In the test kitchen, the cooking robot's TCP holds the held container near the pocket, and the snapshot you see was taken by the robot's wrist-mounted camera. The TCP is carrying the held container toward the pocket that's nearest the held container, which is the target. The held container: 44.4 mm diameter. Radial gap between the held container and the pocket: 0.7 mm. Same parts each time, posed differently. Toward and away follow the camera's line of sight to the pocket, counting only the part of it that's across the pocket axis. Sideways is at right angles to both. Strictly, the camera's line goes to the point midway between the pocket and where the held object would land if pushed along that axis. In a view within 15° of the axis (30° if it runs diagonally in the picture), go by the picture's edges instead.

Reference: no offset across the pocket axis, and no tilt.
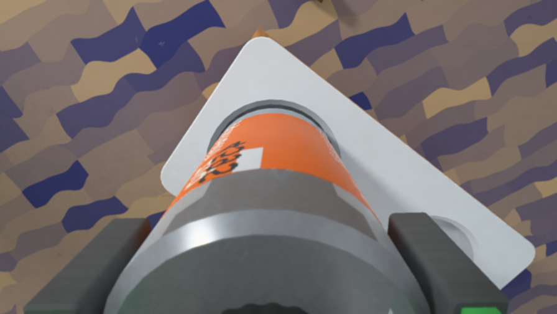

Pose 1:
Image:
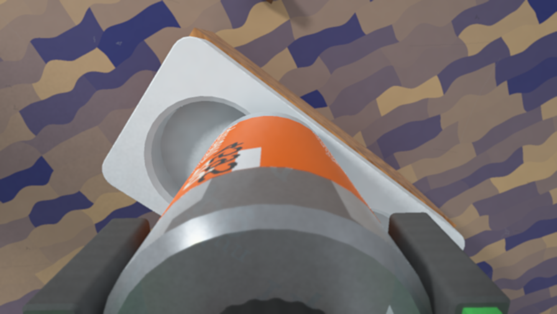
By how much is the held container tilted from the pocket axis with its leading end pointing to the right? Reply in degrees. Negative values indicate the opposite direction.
-1

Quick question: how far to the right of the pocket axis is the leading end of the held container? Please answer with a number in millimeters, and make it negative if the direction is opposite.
+22.3

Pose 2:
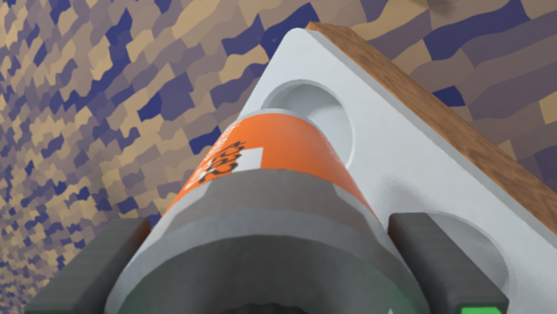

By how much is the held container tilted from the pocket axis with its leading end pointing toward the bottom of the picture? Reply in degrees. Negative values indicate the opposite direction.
-16

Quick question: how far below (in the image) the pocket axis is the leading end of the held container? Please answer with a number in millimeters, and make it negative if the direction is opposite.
+7.0

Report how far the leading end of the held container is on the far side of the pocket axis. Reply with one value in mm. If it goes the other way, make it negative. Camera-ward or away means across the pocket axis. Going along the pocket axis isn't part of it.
-1.7

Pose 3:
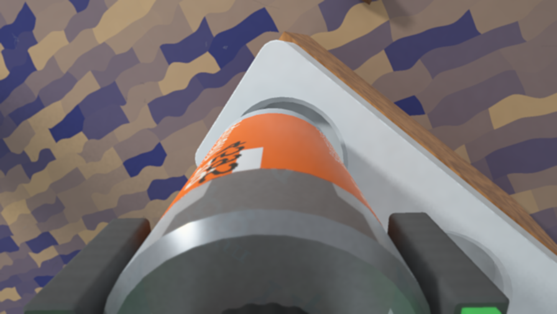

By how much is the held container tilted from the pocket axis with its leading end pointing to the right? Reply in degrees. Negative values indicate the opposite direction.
-19

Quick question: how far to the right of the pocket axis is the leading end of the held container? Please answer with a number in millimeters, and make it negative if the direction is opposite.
-0.6

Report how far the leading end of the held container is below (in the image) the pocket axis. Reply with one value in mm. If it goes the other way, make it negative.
-0.3

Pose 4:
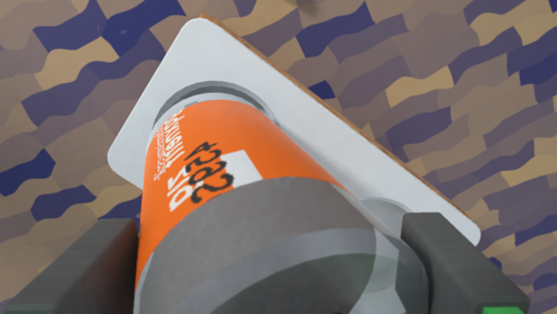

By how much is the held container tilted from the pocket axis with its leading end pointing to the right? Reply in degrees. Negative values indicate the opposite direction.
-19

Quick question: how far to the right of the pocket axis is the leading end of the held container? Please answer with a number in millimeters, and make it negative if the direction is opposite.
+0.1

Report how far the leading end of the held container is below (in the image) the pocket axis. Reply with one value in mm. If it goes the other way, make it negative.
-0.1
